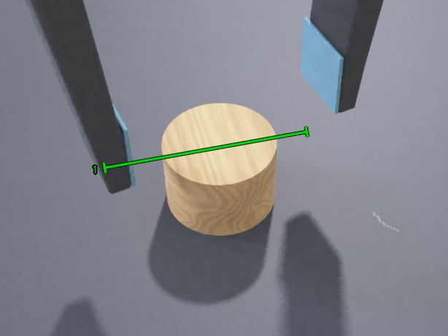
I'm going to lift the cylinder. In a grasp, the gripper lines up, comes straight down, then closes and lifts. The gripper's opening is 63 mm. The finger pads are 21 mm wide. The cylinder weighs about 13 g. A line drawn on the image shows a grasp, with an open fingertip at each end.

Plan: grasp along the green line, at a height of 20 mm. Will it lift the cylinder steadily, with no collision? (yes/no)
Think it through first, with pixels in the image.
Open fingertips: (104, 167) and (306, 131)
Way in: clear.
The fingers overlap it by 4 mm from their tips.
Width at the pads: 34 mm
Once gripped, the pads press on it head-on.
Weight: about 13 g
Center of mass: (220, 168), 1 mm horizontally from the middle of where it's gripped
The pads can hold that.
Answer: yes
